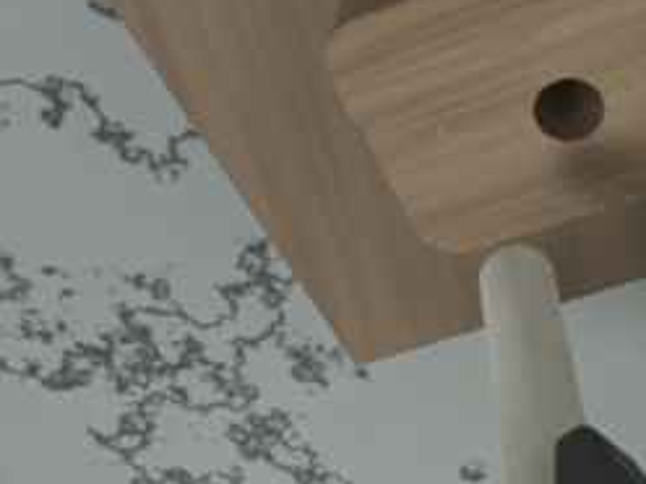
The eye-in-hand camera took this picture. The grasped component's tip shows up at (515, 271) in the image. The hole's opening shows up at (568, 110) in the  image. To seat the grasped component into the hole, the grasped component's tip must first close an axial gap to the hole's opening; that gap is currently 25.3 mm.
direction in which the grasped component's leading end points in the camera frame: [-0.13, -0.66, 0.74]
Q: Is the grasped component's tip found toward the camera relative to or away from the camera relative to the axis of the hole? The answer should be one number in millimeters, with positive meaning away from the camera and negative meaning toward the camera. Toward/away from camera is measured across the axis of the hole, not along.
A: 6.7
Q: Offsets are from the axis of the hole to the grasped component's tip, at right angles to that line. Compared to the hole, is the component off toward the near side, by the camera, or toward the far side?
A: Toward the far side, 6.7 mm.
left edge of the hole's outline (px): (532, 111)
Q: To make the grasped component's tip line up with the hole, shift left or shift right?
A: right
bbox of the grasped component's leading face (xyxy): [482, 245, 548, 296]
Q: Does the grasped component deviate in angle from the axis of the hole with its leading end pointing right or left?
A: left
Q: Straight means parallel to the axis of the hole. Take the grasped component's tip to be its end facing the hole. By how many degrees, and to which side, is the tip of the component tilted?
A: 6.2° to the left
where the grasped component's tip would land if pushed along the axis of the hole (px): (515, 155)
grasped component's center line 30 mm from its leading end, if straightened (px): (516, 457)
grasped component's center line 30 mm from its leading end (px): (548, 462)
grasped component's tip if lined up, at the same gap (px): (577, 223)
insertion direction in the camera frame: [-0.03, -0.64, 0.77]
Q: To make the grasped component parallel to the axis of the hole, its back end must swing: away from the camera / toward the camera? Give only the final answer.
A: toward
